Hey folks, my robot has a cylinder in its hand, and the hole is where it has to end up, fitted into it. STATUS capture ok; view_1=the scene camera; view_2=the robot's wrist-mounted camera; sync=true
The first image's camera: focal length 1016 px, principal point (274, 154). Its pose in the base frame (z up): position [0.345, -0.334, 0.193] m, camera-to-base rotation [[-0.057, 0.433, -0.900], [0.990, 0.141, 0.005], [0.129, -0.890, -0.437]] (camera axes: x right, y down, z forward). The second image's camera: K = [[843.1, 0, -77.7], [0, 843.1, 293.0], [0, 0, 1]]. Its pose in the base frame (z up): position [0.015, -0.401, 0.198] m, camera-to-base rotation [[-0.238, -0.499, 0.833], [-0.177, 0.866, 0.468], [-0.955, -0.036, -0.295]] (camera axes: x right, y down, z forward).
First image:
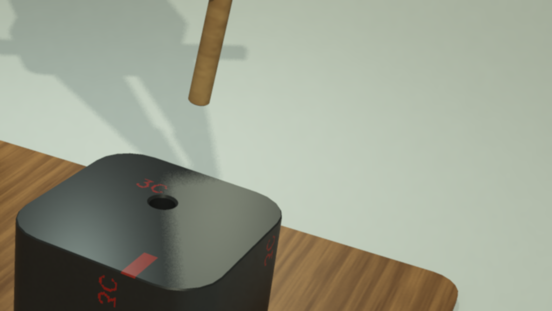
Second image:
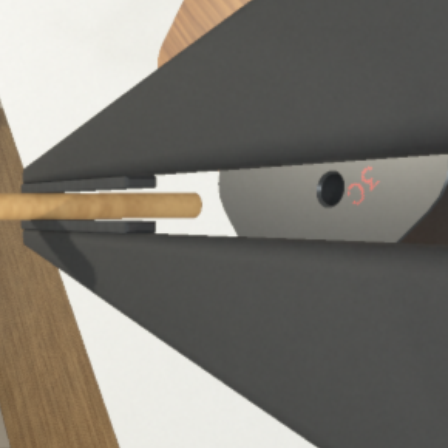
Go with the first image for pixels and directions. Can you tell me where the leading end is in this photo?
(198, 101)
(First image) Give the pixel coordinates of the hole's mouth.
(162, 202)
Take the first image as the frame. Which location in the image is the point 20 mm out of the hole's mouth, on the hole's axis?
(170, 123)
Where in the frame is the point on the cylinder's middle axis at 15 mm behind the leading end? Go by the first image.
(212, 39)
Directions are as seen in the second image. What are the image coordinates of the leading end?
(196, 205)
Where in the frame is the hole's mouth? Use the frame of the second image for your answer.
(330, 189)
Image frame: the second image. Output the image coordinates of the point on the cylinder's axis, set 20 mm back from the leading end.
(95, 205)
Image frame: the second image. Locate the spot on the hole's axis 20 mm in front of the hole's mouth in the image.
(242, 181)
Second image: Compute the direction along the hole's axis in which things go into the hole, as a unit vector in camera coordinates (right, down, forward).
[0.95, 0.04, 0.29]
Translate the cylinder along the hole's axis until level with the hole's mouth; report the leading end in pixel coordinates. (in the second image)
(314, 214)
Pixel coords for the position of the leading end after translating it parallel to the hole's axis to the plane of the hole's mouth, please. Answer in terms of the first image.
(187, 208)
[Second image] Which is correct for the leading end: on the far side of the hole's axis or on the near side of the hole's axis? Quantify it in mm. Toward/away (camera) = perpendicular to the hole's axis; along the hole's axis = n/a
far side, 3.2 mm
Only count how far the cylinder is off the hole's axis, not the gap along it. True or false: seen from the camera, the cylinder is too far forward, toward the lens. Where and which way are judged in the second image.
False
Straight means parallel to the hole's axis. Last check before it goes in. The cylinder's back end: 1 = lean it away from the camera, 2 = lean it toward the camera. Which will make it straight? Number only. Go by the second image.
2
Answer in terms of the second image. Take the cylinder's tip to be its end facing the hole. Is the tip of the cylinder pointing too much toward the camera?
Yes
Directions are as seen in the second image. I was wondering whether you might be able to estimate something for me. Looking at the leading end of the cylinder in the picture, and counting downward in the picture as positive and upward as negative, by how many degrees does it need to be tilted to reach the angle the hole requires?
+4°
